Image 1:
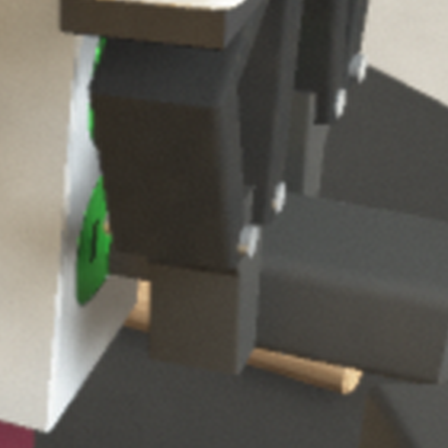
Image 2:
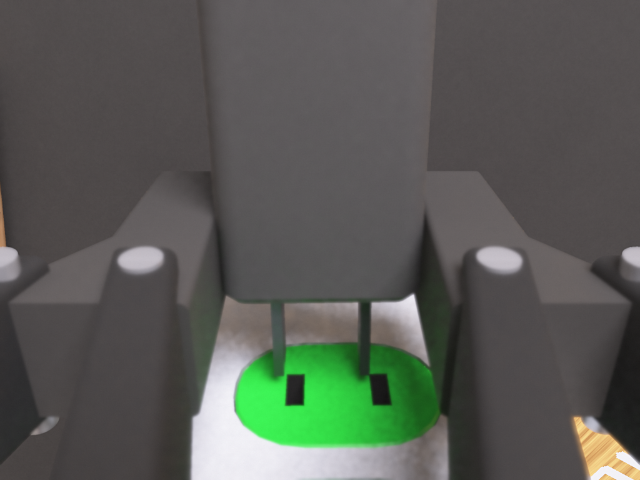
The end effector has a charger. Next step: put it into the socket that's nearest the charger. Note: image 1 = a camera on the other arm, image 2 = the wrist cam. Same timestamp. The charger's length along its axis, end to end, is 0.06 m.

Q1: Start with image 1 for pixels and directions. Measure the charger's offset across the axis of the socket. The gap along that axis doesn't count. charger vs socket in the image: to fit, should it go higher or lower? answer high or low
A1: high
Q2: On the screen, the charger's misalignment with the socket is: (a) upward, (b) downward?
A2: (b) downward
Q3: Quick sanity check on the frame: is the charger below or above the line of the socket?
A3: Below
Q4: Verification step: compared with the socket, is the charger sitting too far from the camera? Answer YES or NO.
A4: YES
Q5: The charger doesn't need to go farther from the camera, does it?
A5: No, it doesn't.
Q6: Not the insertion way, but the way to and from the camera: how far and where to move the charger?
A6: 4 mm closer to the camera
